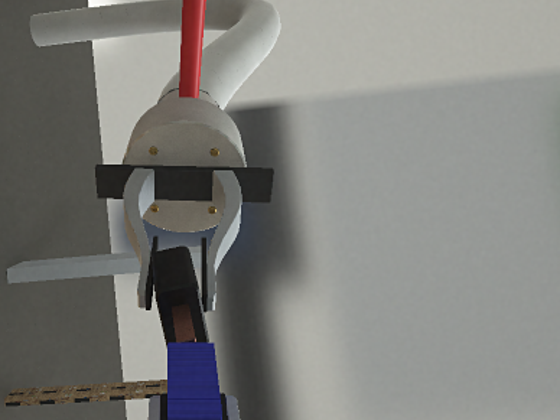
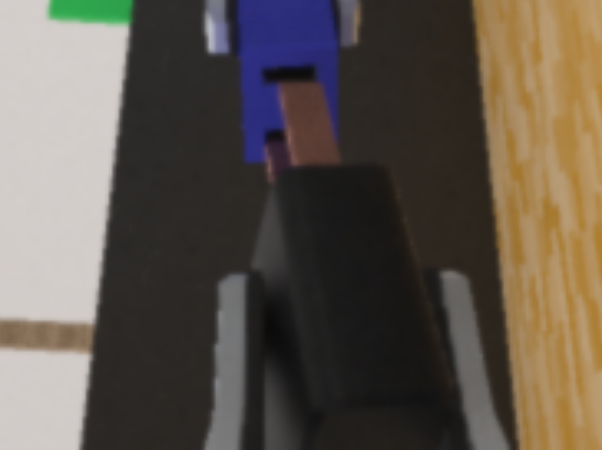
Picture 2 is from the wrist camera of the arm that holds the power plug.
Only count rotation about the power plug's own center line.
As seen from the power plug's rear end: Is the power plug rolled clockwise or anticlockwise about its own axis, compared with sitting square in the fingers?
clockwise
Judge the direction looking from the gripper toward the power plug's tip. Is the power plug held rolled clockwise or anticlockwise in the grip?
clockwise
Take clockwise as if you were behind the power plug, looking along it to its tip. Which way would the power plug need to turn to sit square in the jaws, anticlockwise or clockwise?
anticlockwise
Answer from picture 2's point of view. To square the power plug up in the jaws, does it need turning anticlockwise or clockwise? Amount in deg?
anticlockwise, 10.8°
